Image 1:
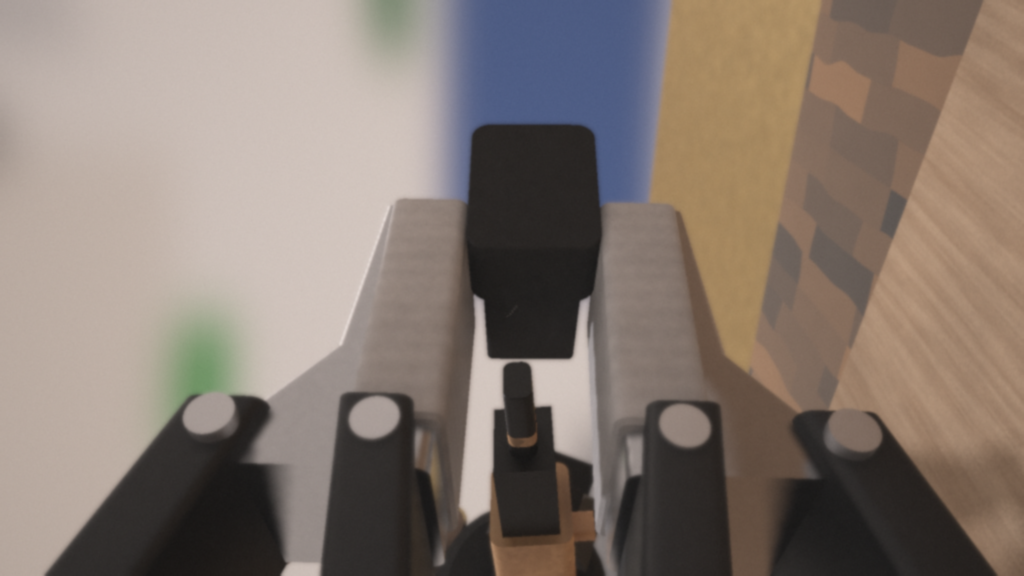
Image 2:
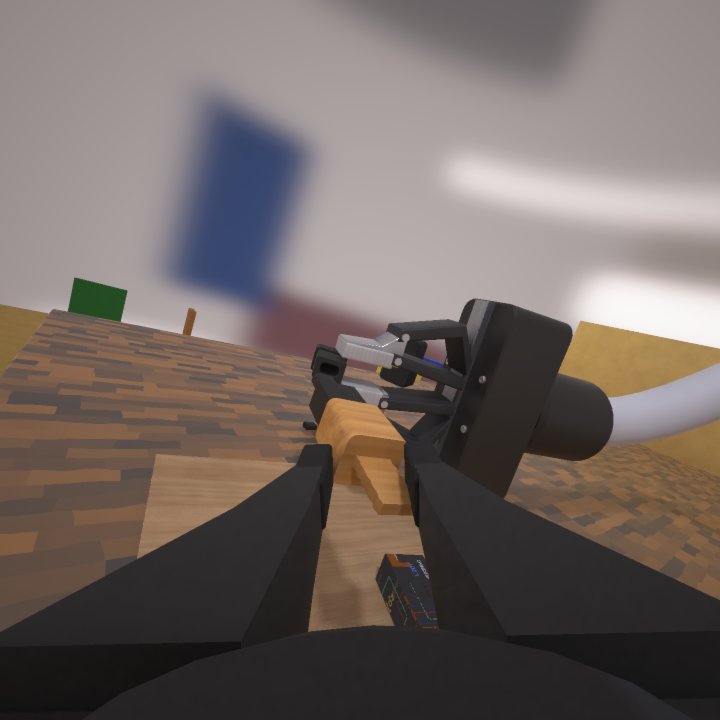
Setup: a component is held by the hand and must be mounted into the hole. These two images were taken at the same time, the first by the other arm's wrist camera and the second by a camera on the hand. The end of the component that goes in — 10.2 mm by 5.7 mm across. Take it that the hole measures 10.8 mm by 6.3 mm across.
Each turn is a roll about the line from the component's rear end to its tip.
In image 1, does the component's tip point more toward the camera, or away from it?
toward

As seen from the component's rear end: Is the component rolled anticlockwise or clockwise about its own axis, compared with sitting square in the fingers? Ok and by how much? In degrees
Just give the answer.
clockwise, 24°
